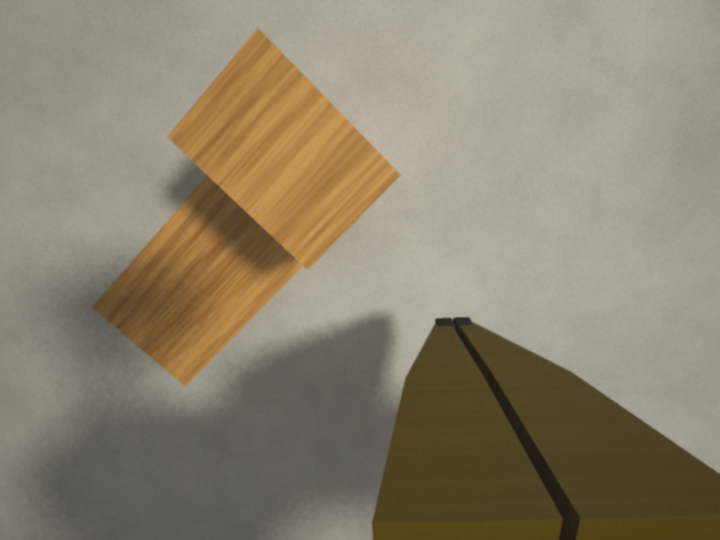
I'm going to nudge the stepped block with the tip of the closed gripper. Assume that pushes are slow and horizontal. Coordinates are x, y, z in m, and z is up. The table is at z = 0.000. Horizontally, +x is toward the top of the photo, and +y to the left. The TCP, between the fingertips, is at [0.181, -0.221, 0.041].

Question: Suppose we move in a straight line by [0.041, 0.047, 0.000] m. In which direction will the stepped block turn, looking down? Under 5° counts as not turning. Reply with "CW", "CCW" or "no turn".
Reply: CCW
